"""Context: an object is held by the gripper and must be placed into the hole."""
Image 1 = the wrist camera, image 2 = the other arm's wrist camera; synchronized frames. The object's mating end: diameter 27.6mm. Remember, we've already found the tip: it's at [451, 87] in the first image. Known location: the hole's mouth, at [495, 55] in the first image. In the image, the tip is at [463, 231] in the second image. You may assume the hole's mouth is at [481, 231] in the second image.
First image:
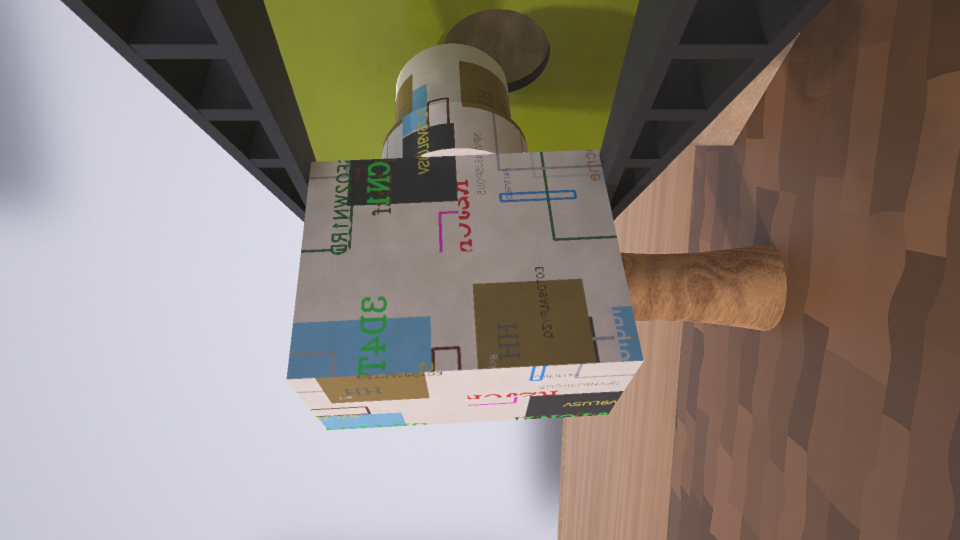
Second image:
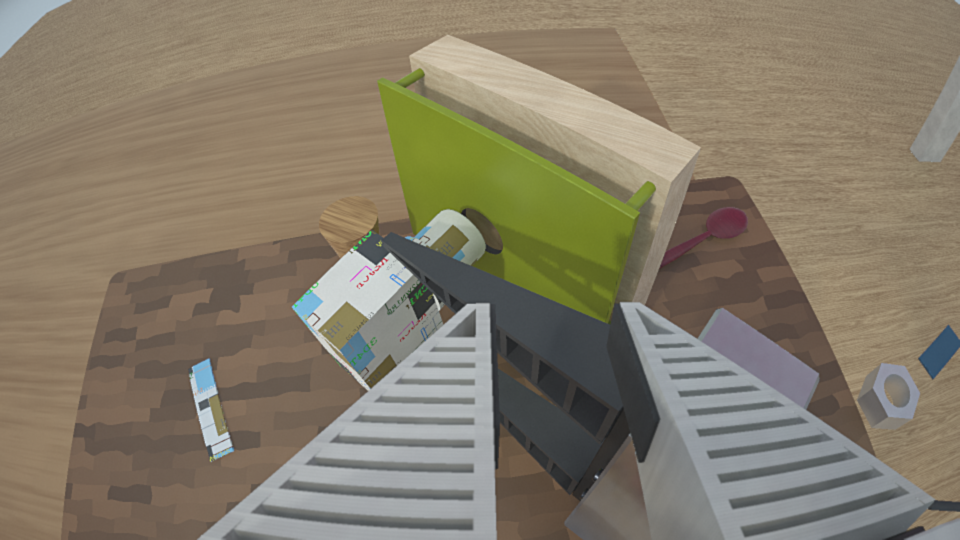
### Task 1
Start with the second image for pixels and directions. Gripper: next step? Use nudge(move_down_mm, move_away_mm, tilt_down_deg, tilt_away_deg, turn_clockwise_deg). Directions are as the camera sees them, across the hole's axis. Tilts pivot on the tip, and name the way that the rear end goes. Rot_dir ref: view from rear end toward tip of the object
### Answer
nudge(5.6, 9.8, -4, -1, 0)

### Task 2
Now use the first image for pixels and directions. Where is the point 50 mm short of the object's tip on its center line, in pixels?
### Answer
[460, 257]

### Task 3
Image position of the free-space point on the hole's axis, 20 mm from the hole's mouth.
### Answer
[497, 113]

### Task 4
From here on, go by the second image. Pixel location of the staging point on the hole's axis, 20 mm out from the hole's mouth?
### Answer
[452, 256]

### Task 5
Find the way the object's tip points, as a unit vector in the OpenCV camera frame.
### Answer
[0.63, -0.68, 0.38]

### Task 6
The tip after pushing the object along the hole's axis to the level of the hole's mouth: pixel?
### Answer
[480, 216]

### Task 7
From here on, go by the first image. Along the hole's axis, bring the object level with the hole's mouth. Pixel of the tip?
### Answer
[452, 53]
